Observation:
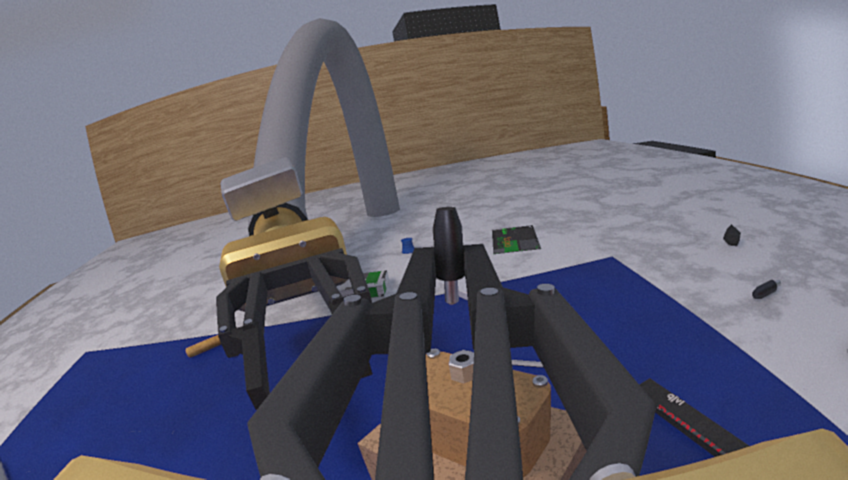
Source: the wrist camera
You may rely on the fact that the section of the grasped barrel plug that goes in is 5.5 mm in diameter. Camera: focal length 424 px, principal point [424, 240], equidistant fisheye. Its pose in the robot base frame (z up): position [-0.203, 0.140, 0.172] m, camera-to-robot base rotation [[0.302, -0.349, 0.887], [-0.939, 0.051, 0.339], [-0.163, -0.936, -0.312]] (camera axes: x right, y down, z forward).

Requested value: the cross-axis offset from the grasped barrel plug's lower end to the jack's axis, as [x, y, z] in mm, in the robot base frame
[0.2, -0.8, 0.0]

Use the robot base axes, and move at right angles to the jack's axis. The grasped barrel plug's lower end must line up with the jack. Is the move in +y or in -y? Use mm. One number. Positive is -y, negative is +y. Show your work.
Move right ≈ 0.8 mm, along [0.31, -0.95, 0.00]
Move away from the camera ≈ 0.0 mm, along [0.95, 0.31, 0.00]
y: 0.8 × -0.95 + 0.0 × 0.31 = -0.8 mm
Answer: 0.8

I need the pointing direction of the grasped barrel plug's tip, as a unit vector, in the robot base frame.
[-0.08, 0.06, -0.99]

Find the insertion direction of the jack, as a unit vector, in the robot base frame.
[0.00, 0.00, -1.00]

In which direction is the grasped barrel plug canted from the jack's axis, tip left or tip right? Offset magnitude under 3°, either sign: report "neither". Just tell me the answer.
Left

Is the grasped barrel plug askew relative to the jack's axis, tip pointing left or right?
Left
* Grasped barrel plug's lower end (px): [452, 302]
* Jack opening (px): [462, 358]
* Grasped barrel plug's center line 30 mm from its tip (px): [447, 228]
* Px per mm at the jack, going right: 2.4
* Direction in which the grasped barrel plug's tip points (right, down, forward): [0.08, 0.96, 0.26]
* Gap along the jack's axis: 27.1 mm
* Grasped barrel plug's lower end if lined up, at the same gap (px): [454, 302]
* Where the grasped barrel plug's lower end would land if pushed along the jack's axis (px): [460, 358]
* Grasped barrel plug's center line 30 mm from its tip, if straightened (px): [440, 230]
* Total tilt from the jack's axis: 6°
